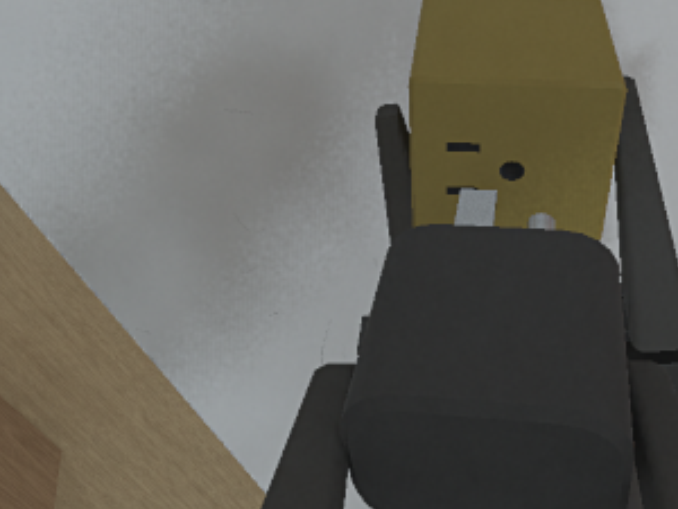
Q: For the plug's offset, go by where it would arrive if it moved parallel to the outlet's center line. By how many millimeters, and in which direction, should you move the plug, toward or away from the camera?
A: 13.5 mm away from the camera
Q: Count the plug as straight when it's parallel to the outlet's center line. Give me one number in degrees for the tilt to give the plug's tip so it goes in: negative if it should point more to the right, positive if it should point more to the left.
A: +5°
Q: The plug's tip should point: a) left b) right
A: a
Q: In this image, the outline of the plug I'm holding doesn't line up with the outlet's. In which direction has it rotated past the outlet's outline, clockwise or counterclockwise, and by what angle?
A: Counterclockwise, 4°.
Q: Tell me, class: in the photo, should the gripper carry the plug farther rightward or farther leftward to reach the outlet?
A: It should carry it farther leftward.
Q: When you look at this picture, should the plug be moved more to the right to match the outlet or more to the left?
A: left
